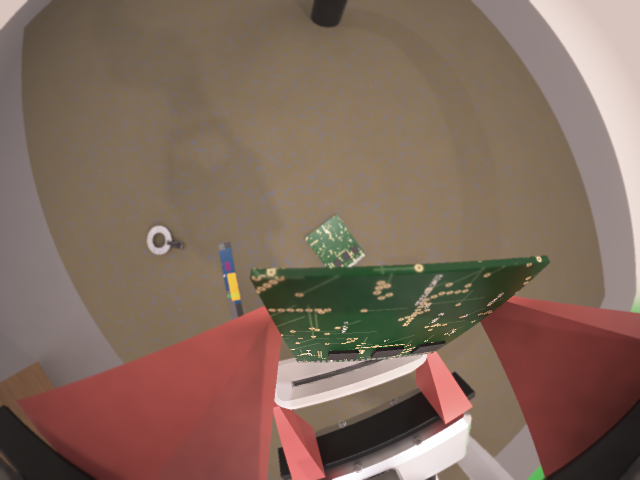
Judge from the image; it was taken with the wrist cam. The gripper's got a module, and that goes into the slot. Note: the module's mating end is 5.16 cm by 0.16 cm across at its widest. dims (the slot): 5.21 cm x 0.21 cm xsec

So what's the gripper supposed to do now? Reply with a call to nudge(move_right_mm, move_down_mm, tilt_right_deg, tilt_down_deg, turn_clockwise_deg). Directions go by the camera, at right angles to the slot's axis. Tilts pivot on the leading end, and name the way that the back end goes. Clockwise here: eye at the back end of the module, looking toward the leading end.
nudge(-3.5, 1.2, -2, -3, -15)
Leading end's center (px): [367, 358]
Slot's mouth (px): [356, 366]
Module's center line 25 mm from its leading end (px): [380, 342]
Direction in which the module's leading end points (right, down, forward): [0.02, 0.60, 0.80]

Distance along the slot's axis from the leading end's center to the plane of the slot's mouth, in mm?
Unclear from nearly end-on: roughly 4 to 15 mm. A side view would settle it.
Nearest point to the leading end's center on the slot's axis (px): [358, 361]
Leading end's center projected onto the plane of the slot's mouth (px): [365, 362]
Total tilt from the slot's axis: 4°
